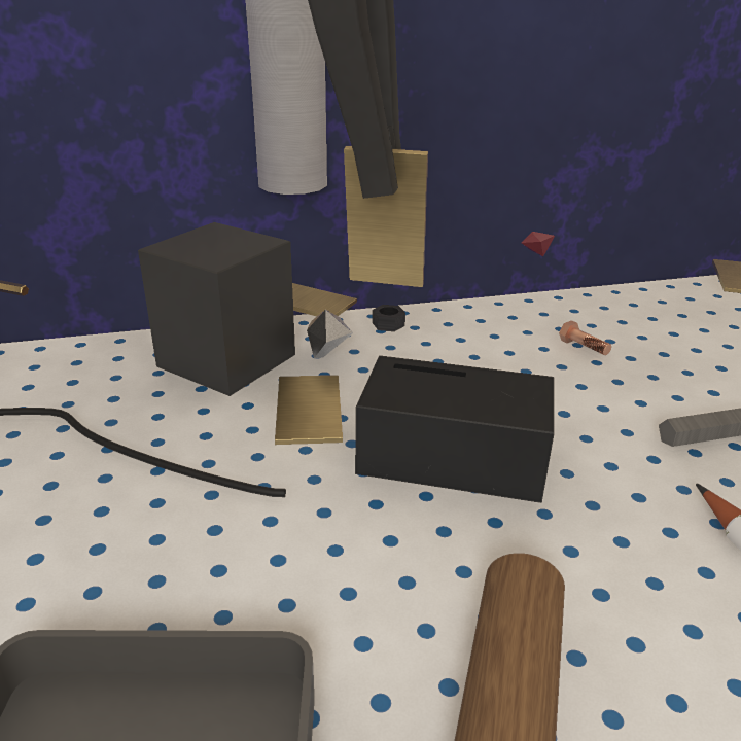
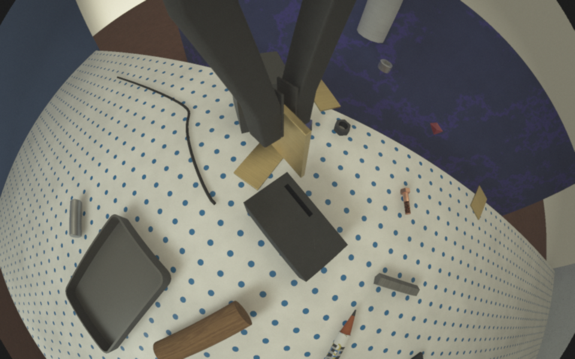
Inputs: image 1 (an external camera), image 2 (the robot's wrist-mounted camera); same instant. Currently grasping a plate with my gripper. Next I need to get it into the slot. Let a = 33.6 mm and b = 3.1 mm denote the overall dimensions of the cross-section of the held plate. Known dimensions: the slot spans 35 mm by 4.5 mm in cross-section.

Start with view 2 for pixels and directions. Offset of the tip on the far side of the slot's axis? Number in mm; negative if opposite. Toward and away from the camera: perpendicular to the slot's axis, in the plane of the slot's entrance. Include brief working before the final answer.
View 2: tip at [286, 158], slot at [298, 200]
View 1: tip at [386, 281], slot at [429, 370]
Let g be the gap along the axis, d the offset away from view 2's camera, and s the offset to the right in view 2
s ≈ -19.4 mm
In view 2 it looks 20.8 mm out along the axis: 0.32 g + 0.93 d + 0.16 s = 20.8
In view 1 it looks 38.8 mm out along the axis: 0.87 g + 0.45 d + 0.21 s = 38.8
Solving: g = 43.8 mm, d = 10.6 mm
=> 10.6
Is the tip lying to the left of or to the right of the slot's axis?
left
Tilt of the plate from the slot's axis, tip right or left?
right
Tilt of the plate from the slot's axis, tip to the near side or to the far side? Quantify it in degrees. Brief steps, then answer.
Tip at [286, 158]
30 mm back along its center line: [285, 139]
If it were straight, that would be at [292, 134]
The difference has a component of 7.0 px to the near side
At about 1.47 px/mm, that's 7.0 / 1.47 = 4.8 mm
Its upper end leans asin(4.8 / 30) = 9° that way, so its tip points to the far side
=> far side, 9°
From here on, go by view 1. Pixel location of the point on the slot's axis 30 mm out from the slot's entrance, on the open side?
[433, 313]
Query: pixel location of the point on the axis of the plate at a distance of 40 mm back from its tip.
[386, 201]
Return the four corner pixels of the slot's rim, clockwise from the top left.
[394, 363], [466, 372], [465, 377], [393, 368]
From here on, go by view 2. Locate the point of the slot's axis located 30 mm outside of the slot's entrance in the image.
[304, 188]
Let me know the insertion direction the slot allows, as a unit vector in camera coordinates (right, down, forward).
[-0.10, 0.36, 0.93]
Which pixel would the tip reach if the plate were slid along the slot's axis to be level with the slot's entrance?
[281, 181]
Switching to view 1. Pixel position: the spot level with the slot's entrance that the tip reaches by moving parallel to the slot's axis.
[384, 365]
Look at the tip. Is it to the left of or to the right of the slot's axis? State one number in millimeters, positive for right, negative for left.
-22.1
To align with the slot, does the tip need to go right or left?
right
